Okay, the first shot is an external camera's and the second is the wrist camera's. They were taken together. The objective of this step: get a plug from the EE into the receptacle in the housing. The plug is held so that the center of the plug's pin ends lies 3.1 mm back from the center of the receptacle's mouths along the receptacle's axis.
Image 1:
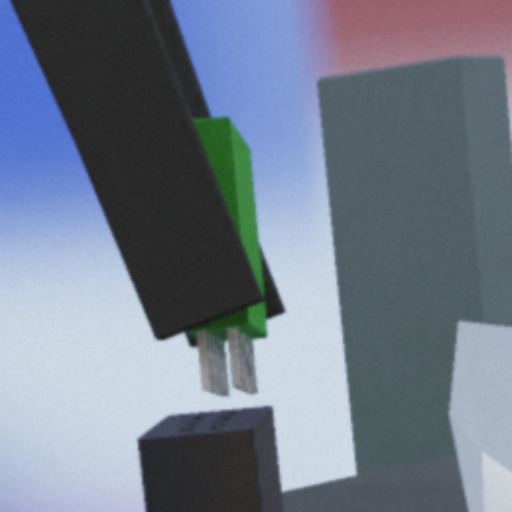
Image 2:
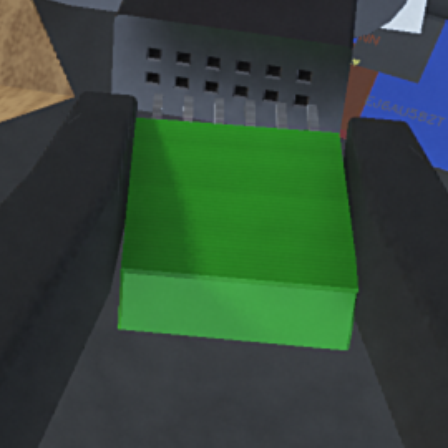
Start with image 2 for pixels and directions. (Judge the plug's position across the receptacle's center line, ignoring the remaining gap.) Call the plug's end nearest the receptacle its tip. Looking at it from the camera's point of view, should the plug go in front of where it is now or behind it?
front
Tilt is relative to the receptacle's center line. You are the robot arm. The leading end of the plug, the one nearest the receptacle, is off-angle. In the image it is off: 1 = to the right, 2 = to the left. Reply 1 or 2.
2
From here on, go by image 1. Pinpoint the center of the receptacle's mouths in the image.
[208, 421]
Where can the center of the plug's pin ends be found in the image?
[231, 392]
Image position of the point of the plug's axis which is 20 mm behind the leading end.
[215, 226]
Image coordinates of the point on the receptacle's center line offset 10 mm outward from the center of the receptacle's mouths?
[199, 338]
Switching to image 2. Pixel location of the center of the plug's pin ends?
[233, 115]
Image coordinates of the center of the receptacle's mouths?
[226, 77]
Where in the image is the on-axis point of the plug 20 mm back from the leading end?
[234, 232]
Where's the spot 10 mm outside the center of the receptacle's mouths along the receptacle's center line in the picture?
[214, 128]
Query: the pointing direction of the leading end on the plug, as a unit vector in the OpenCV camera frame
[0.12, -0.52, 0.85]
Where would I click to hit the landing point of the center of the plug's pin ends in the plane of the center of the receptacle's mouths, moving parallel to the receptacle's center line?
[236, 99]
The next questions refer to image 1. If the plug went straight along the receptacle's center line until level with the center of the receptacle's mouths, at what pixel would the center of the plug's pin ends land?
[233, 418]
